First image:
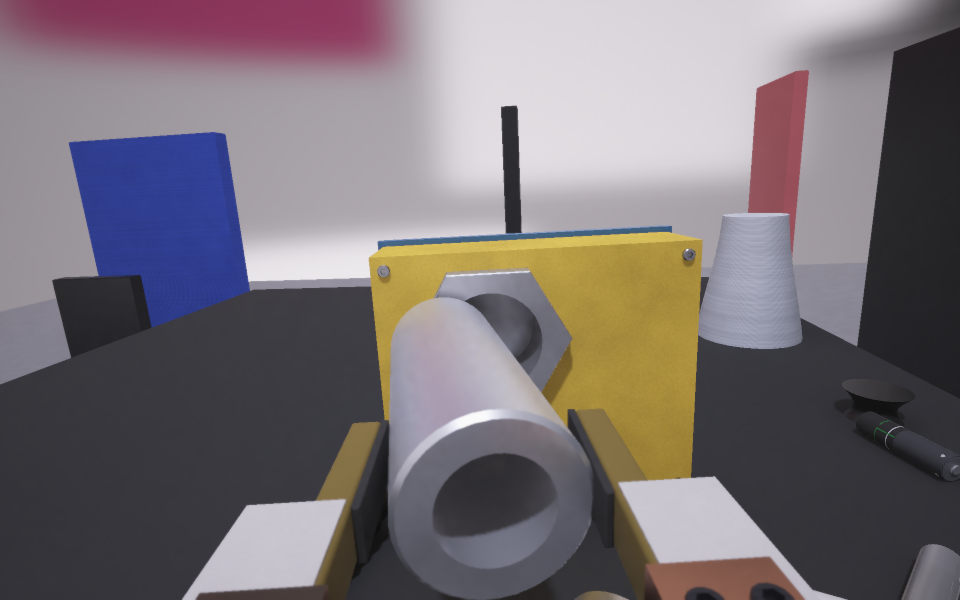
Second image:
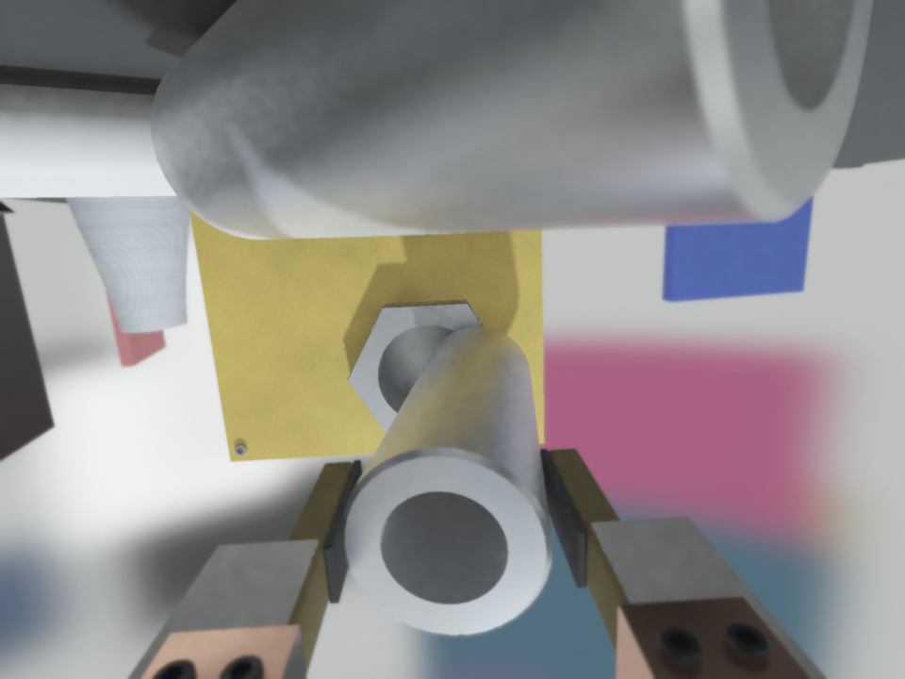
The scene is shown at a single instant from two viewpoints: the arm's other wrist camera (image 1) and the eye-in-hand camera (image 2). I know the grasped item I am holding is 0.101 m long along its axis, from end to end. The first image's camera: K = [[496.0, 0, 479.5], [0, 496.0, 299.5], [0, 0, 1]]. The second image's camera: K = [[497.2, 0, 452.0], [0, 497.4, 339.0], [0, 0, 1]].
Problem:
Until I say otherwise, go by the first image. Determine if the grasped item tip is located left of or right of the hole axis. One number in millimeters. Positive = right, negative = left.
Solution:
-19
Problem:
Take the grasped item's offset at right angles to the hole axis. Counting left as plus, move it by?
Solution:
-19 mm
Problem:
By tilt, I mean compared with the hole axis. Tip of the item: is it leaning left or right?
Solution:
Left.
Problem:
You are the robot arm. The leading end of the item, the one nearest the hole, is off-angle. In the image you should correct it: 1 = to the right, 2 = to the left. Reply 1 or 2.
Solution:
1
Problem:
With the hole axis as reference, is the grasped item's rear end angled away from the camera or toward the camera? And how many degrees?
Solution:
1° toward
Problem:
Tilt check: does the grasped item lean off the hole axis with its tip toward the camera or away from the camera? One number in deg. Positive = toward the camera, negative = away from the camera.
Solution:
-1
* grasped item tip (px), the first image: [443, 347]
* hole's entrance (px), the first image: [491, 343]
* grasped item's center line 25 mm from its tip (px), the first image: [450, 370]
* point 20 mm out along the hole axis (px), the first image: [494, 360]
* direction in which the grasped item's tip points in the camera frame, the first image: [-0.17, -0.20, 0.96]
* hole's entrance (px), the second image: [429, 375]
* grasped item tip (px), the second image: [478, 377]
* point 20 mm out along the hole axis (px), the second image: [428, 392]
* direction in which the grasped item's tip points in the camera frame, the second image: [0.11, -0.24, 0.97]
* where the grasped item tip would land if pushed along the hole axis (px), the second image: [477, 374]
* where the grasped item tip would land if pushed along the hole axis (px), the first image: [443, 344]
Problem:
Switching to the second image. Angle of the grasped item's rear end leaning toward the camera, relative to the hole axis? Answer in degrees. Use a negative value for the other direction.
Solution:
0
